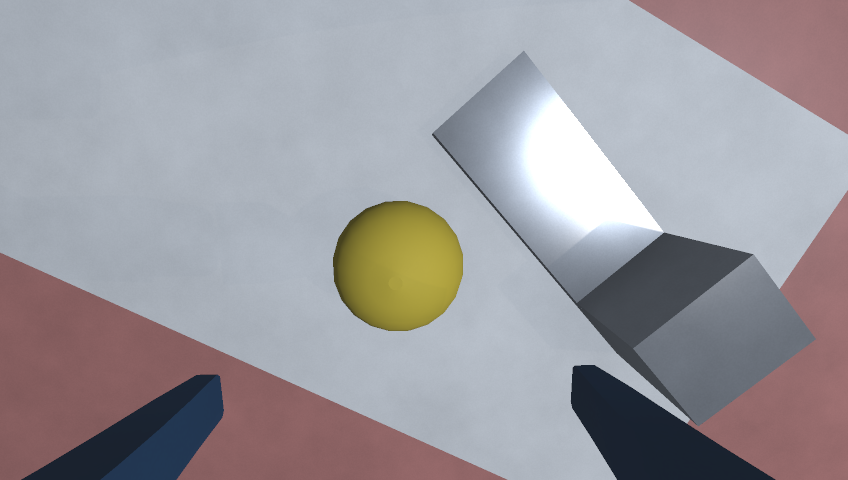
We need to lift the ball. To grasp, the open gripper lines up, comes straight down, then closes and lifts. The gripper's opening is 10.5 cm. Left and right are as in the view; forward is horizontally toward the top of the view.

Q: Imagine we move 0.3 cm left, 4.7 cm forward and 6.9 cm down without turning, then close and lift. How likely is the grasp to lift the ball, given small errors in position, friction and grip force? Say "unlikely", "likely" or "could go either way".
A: unlikely

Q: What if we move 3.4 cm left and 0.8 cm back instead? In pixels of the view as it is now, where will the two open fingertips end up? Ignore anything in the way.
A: (109, 418) and (459, 409)

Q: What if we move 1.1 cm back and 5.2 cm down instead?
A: (282, 349) and (522, 344)
